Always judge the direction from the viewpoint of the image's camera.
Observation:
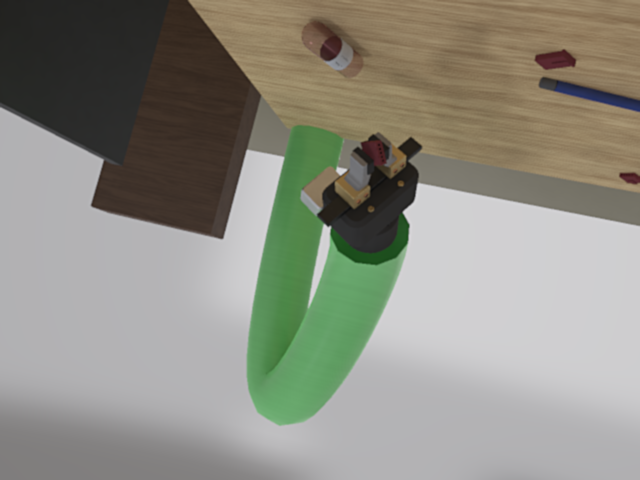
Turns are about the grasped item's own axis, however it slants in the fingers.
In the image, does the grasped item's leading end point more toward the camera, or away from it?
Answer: Toward
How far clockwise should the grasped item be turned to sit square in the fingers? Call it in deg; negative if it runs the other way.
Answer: -20.0
